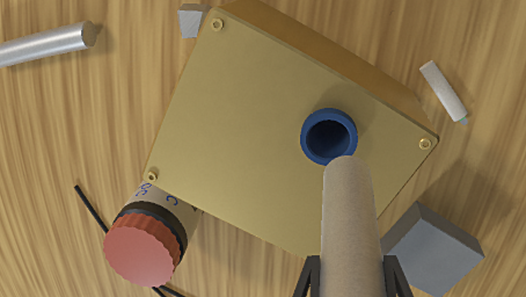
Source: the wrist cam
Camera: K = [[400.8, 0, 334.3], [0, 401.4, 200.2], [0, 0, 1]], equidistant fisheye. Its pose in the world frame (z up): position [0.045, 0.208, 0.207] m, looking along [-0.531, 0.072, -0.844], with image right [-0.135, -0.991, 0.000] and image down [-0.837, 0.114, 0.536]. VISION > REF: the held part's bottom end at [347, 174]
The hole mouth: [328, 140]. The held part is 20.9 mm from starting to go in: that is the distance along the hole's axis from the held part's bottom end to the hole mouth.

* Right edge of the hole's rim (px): [350, 140]
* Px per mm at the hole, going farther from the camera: 2.4
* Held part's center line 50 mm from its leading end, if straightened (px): [352, 277]
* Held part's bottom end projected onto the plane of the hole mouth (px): [345, 148]
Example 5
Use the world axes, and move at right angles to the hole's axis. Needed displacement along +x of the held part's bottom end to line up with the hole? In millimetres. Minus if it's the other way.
4.3
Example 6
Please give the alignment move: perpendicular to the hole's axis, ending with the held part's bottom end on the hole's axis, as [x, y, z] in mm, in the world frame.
[4.3, 5.9, 0.0]
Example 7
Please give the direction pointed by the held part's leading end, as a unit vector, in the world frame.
[0.08, -0.01, -1.00]
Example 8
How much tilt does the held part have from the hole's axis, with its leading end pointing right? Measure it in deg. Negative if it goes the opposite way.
0
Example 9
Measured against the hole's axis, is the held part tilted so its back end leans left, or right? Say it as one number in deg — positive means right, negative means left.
0
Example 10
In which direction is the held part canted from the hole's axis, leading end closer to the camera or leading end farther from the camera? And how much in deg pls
Closer, 5 degrees
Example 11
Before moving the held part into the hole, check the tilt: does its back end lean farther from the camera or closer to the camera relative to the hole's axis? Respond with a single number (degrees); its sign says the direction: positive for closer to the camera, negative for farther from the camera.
-5
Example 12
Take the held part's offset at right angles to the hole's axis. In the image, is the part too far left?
No
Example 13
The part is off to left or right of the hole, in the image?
Right
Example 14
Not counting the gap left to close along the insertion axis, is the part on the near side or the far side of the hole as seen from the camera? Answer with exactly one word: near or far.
far
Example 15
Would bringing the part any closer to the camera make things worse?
No
